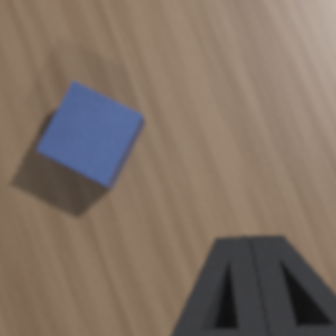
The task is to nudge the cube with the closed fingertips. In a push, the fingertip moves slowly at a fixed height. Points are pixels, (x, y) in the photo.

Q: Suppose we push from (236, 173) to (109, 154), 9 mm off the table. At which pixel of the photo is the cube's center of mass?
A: (93, 136)

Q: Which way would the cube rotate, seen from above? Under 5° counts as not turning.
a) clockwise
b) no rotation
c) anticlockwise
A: a
